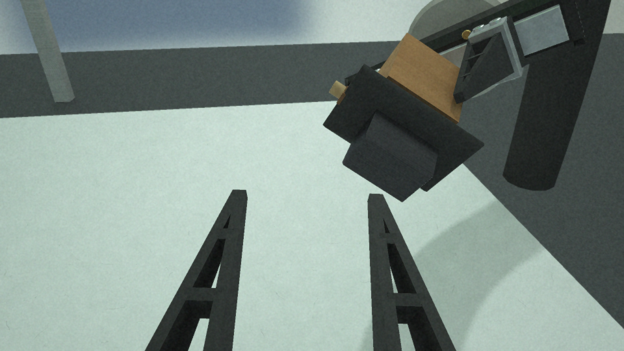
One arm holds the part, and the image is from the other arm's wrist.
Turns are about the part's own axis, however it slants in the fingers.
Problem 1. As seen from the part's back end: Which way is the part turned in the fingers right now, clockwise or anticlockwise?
Clockwise
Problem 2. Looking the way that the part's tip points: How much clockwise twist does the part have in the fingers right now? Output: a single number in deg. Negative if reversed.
29
